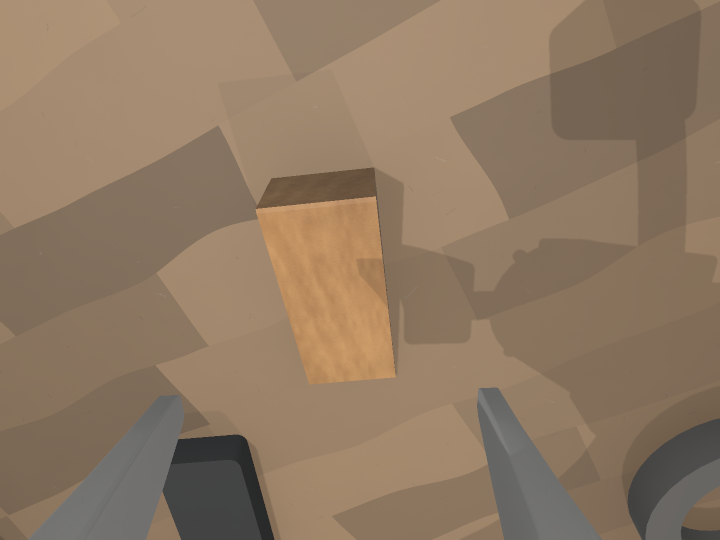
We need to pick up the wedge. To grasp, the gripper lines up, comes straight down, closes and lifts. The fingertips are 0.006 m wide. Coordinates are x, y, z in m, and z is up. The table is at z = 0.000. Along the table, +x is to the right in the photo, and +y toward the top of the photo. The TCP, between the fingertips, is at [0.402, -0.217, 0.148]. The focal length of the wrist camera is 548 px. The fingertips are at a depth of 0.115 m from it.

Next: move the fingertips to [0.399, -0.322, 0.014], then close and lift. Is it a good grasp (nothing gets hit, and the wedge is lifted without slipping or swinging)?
No

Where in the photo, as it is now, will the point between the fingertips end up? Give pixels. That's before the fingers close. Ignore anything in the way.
[344, 389]

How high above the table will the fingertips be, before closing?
0.014 m
